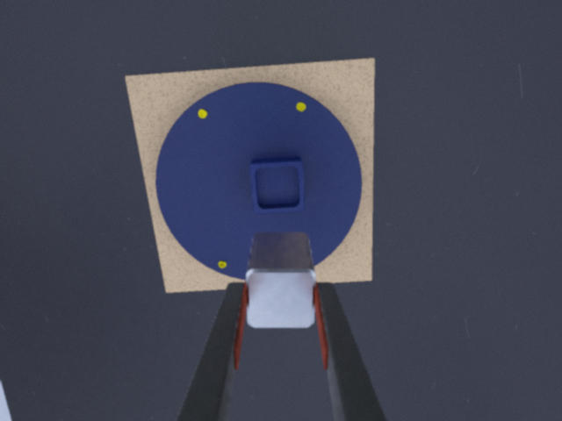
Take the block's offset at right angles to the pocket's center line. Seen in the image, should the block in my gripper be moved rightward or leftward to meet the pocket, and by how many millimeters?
Leftward, 1.6 mm
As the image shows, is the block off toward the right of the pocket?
Yes
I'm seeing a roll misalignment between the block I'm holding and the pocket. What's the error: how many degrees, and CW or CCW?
4° CW
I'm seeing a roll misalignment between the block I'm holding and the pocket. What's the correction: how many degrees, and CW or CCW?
4° CCW
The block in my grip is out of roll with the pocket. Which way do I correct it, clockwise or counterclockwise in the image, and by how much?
Counterclockwise, by 4°.
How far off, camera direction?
7.4 mm too far from the camera.
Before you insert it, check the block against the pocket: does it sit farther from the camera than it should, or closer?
Farther
